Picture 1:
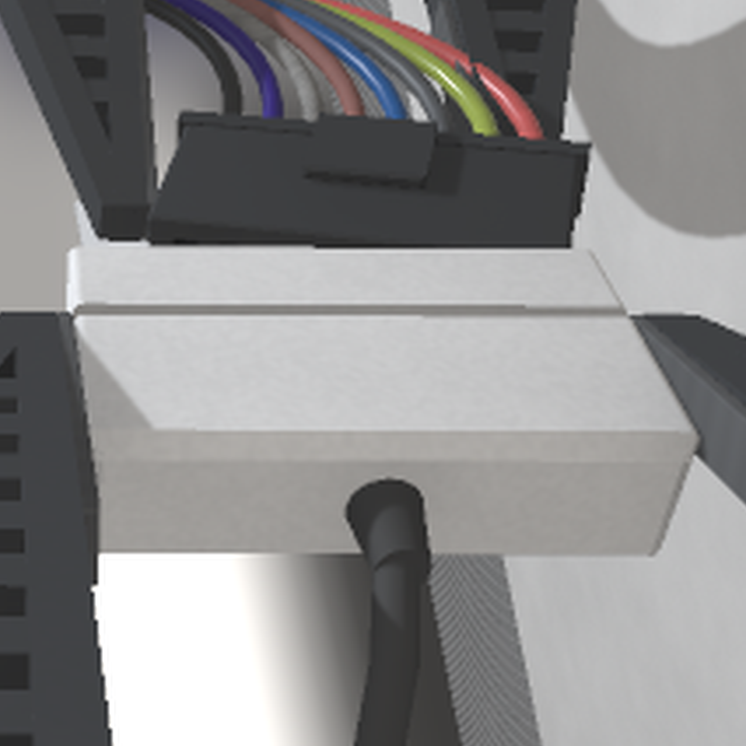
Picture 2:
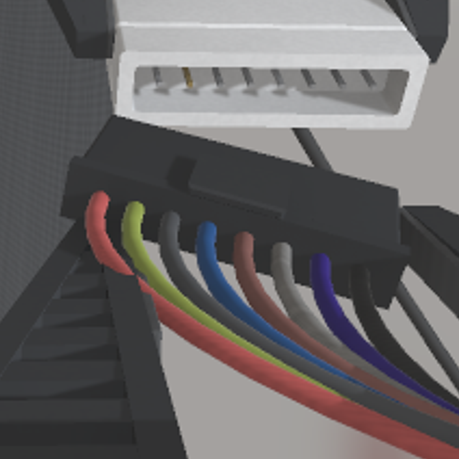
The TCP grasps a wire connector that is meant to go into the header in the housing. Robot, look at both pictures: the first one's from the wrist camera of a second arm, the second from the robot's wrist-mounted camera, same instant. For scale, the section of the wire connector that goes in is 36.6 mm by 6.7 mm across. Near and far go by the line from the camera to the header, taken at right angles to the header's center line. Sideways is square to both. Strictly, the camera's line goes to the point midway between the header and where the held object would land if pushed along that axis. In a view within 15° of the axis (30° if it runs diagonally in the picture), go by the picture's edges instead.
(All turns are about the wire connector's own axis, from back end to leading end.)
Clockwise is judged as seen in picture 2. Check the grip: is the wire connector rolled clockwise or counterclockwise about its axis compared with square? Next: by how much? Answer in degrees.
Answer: 9.3° clockwise
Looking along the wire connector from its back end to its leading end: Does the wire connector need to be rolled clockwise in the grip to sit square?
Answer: No
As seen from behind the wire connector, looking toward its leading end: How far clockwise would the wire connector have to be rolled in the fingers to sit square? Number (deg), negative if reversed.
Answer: -9.3
